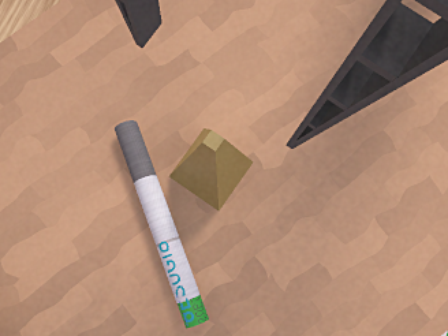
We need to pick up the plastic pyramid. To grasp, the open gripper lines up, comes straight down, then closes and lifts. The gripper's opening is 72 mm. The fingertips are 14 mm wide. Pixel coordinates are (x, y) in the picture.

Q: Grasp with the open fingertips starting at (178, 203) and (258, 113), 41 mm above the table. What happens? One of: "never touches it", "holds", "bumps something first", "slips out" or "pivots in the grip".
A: holds
